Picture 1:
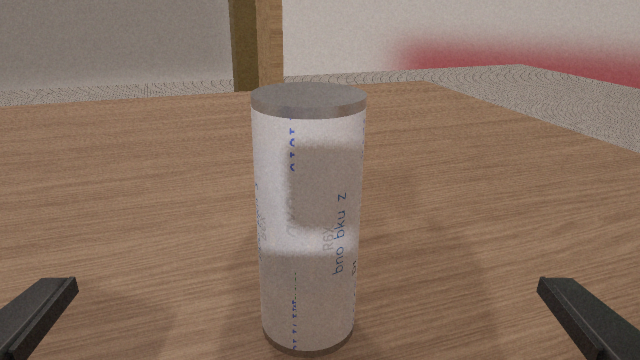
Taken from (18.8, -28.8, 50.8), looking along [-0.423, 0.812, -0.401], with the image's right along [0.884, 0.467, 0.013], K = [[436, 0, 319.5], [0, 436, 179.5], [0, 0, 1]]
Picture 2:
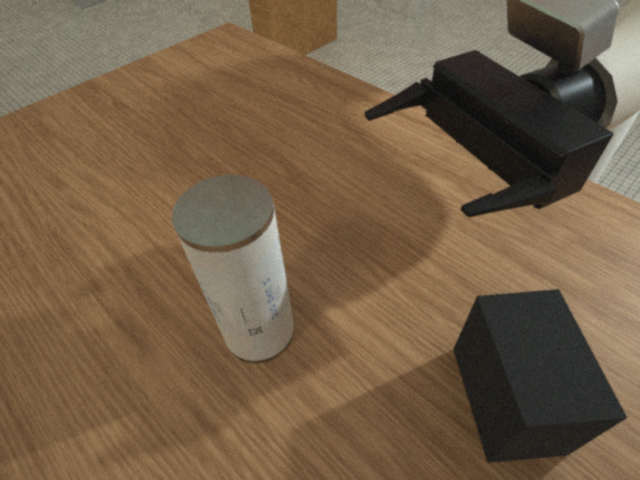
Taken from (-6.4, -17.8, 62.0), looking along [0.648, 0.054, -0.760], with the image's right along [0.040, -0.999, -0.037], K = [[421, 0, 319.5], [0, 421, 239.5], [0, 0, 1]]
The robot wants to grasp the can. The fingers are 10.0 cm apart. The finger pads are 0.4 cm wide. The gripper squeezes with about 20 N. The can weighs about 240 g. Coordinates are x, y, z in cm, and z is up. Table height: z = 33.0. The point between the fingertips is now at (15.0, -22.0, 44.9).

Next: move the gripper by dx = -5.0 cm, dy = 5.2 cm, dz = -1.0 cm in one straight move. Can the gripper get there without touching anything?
Yes

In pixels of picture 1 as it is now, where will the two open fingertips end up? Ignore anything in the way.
(125, 188) and (394, 189)

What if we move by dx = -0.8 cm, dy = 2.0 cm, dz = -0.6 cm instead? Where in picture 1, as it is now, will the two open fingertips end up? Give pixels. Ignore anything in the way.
(131, 253) and (503, 253)
